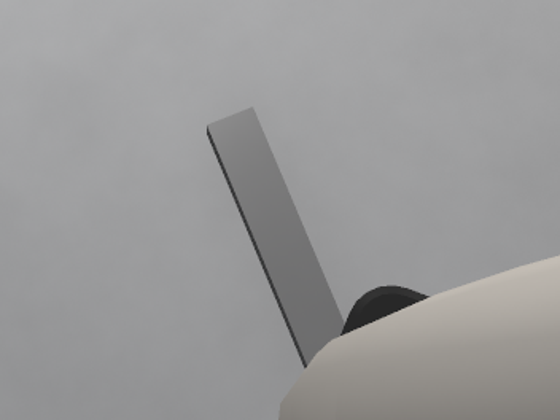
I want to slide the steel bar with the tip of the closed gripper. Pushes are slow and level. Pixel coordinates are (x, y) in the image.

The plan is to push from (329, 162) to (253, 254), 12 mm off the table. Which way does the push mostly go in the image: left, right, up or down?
down

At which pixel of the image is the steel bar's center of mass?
(280, 241)

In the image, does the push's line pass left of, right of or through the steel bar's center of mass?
Left of it

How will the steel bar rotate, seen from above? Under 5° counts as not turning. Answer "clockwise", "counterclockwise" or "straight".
counterclockwise
